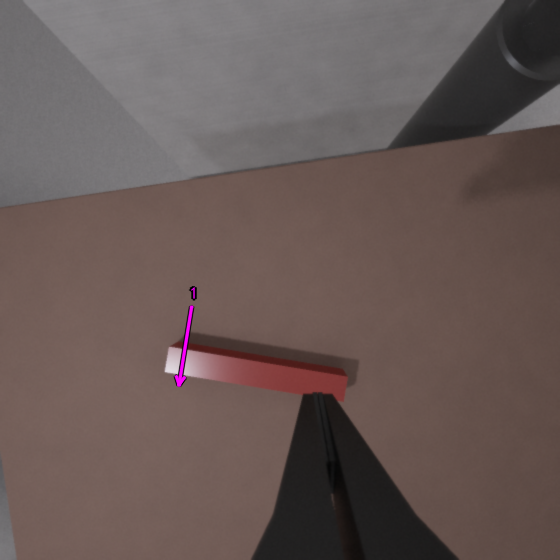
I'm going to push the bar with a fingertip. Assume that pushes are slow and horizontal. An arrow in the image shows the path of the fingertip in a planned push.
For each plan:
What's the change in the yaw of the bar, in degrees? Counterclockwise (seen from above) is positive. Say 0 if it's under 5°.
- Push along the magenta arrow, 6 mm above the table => 29
